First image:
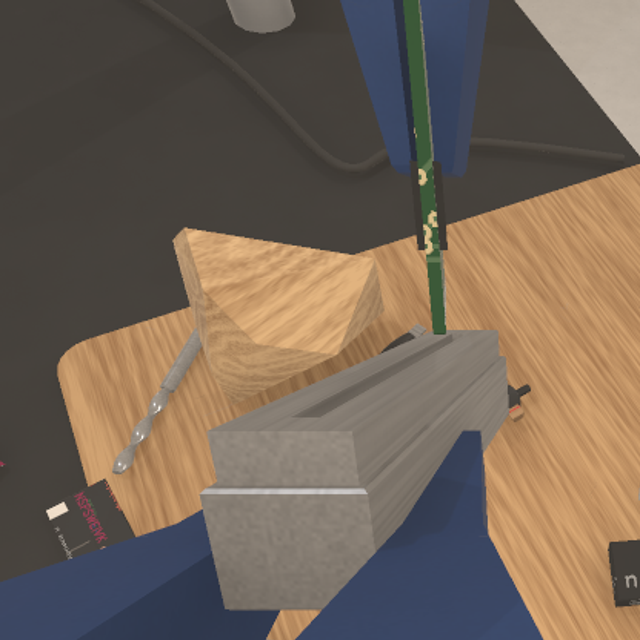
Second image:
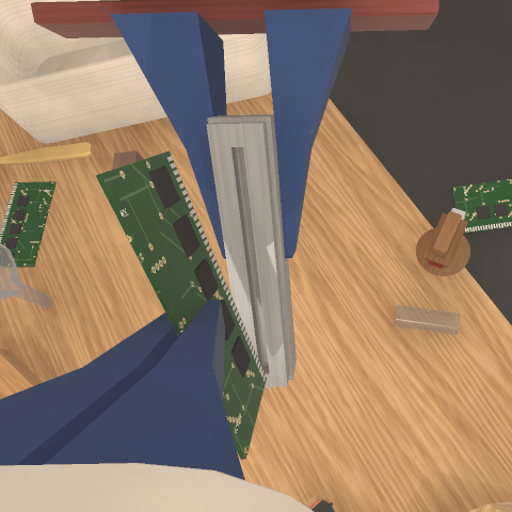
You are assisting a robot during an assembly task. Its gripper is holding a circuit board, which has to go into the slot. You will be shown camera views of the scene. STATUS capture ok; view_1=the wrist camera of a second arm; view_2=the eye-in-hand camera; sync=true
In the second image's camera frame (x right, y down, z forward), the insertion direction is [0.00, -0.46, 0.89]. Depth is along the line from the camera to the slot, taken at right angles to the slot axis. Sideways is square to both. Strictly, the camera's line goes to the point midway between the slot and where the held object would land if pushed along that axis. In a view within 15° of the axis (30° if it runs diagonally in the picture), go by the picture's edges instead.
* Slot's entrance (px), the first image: (408, 361)
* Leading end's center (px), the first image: (441, 306)
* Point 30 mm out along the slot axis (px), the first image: (390, 194)
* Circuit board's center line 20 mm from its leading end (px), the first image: (431, 189)
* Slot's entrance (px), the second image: (252, 274)
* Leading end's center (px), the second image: (222, 279)
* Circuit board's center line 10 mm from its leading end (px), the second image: (214, 291)
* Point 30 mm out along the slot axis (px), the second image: (235, 311)
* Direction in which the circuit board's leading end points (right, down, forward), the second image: [0.00, -0.46, 0.89]
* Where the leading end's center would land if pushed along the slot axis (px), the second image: (229, 268)
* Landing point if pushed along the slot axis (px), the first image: (446, 363)

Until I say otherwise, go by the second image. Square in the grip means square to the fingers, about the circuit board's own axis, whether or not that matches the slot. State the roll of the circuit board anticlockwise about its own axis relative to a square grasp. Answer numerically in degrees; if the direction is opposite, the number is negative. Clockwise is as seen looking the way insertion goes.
+14

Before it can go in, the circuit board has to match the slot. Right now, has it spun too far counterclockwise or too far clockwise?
counterclockwise

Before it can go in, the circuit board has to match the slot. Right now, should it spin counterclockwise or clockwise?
clockwise

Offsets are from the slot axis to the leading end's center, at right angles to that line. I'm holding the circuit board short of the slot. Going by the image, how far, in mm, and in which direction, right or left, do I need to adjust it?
8 mm, right
